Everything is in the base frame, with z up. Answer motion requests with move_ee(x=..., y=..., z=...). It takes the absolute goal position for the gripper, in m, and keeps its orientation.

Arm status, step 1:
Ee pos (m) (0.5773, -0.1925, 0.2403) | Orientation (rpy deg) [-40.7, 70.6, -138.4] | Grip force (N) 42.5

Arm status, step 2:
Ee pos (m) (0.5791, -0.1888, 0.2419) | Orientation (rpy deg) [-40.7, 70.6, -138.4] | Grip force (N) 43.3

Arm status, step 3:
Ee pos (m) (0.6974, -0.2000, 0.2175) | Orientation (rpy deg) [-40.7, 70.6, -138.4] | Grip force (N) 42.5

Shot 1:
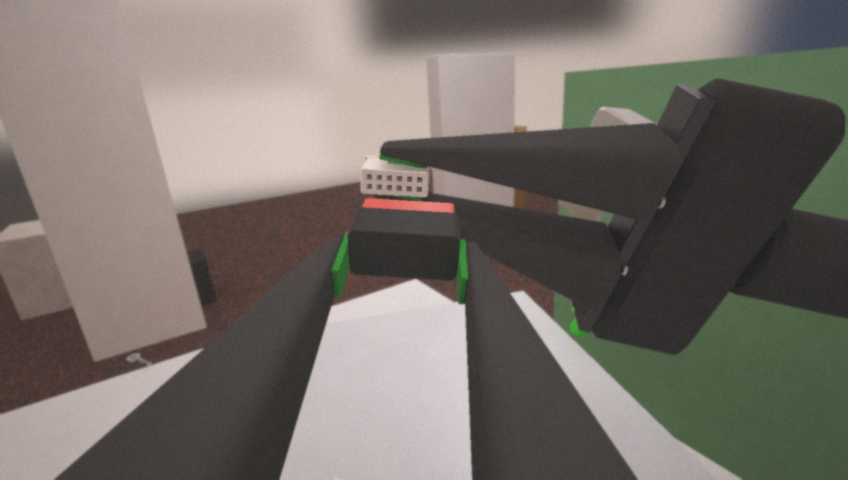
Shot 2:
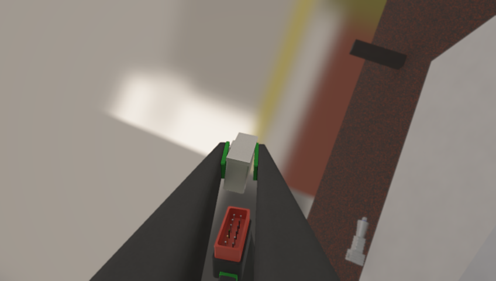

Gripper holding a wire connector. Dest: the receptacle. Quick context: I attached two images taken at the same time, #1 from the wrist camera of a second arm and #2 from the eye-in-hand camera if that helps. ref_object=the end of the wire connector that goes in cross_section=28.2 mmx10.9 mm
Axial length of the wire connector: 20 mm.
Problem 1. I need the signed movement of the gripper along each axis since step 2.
(0.1183, -0.0112, -0.0244)

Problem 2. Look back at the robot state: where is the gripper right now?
(0.6974, -0.2000, 0.2175)
